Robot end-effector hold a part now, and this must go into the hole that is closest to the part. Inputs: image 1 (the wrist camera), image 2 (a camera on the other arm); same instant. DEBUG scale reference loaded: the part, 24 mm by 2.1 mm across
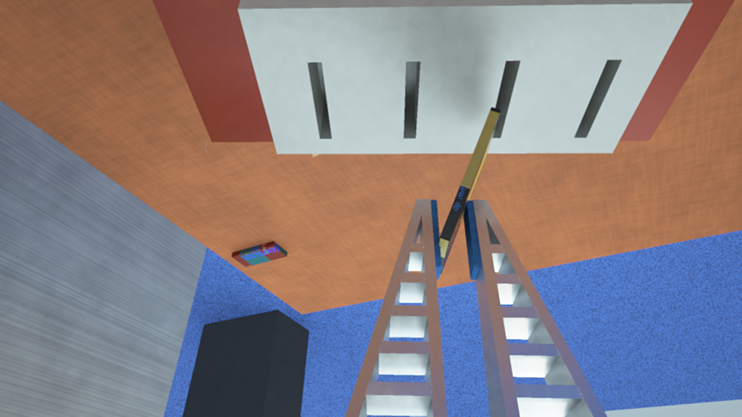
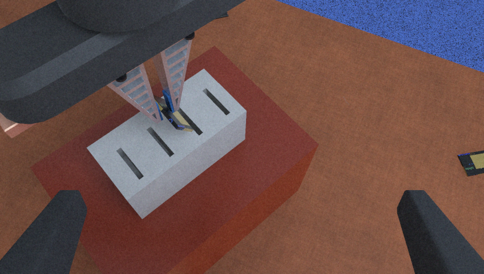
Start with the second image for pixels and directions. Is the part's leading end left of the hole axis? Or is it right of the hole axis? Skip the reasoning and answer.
left

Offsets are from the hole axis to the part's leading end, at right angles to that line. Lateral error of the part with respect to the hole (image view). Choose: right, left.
Left

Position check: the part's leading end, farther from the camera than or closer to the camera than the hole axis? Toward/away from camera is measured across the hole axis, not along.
closer

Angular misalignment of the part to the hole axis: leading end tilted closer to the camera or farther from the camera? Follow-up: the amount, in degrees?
farther, 22°

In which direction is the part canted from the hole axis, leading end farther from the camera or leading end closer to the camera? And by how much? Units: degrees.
farther, 22°

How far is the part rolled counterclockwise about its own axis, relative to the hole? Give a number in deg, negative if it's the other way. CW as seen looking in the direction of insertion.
-1
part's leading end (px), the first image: (487, 137)
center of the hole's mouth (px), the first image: (503, 102)
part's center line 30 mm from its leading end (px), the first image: (443, 249)
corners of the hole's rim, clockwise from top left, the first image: (505, 60), (520, 60), (500, 138), (488, 138)
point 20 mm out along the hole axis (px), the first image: (515, 163)
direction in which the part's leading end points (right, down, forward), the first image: [0.39, -0.85, 0.34]
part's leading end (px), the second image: (180, 116)
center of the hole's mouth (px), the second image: (188, 120)
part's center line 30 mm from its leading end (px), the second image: (164, 111)
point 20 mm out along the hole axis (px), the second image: (185, 104)
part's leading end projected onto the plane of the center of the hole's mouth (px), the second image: (182, 125)
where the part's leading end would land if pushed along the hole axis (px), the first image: (482, 102)

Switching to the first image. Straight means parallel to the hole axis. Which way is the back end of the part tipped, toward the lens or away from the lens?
Away from the lens

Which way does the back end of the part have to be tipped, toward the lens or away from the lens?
Toward the lens
